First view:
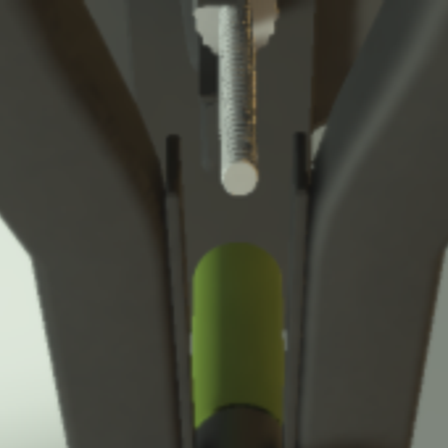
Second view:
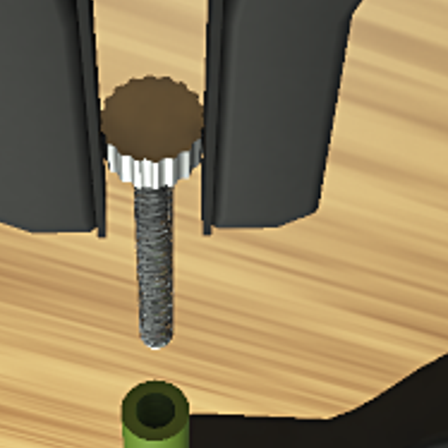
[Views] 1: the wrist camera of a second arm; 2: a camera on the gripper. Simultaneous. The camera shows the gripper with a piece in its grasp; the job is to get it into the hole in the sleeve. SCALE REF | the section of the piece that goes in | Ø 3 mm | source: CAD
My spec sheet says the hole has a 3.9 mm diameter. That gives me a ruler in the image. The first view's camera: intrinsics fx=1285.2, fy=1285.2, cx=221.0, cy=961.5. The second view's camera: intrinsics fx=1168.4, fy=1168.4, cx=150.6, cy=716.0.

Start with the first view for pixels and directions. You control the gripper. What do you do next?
It's lined up and straight, so push it straight in.
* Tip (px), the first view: x=240, y=179
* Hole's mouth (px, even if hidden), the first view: x=237, y=283
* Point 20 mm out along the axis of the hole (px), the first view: x=236, y=118
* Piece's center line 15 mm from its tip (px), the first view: x=237, y=64
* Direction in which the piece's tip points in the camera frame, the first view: [0.01, 0.90, -0.43]
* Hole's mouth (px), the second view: x=155, y=410
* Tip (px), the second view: x=156, y=334
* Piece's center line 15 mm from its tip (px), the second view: x=154, y=215
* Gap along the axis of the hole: 11.8 mm
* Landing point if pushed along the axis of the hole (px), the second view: x=158, y=408
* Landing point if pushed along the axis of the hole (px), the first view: x=241, y=279
